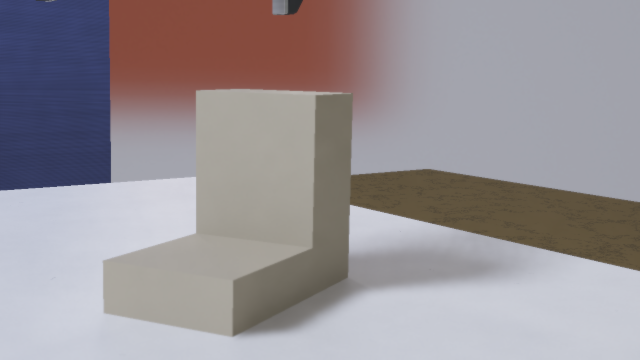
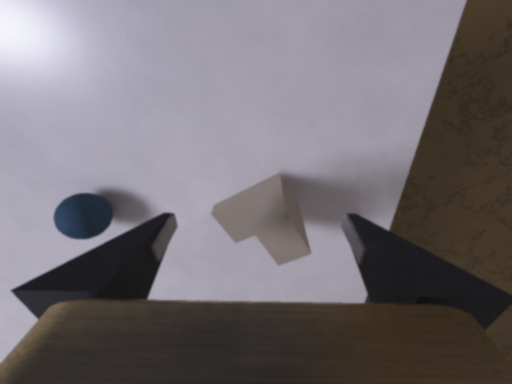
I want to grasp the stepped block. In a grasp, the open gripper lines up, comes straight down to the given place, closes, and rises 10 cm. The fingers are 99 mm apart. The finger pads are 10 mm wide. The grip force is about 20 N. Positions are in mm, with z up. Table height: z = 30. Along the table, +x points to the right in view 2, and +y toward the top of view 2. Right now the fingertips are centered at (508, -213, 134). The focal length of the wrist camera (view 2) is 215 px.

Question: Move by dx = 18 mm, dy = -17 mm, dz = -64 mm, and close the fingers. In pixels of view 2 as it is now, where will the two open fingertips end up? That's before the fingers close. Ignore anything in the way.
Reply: (224, 190) and (336, 190)

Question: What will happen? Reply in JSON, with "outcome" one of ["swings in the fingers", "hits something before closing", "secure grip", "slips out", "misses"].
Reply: {"outcome": "slips out"}
